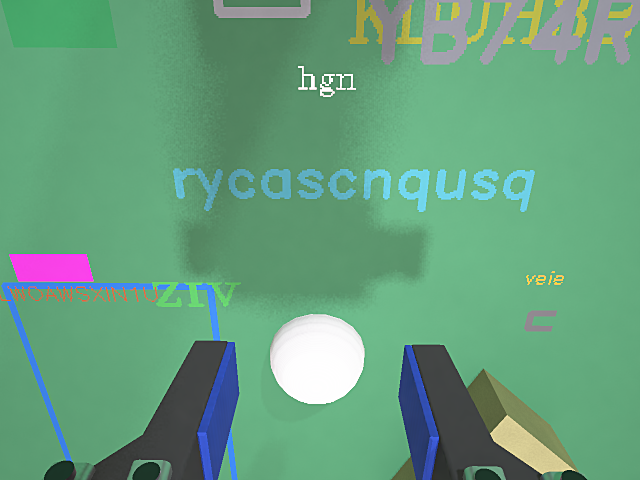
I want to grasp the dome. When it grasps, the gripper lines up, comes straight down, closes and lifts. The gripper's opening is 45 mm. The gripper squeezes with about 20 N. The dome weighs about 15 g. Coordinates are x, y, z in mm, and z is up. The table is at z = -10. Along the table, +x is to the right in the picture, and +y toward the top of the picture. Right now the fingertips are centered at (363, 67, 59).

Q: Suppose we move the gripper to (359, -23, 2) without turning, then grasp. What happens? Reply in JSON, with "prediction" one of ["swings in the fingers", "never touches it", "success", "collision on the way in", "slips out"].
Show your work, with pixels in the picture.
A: Open fingertips: (267, 427) and (358, 429)
Their height above the table: 12 mm
Way in: clear.
Between the pads: nothing. They close 8 mm to the side of it.
Answer: {"prediction": "never touches it"}
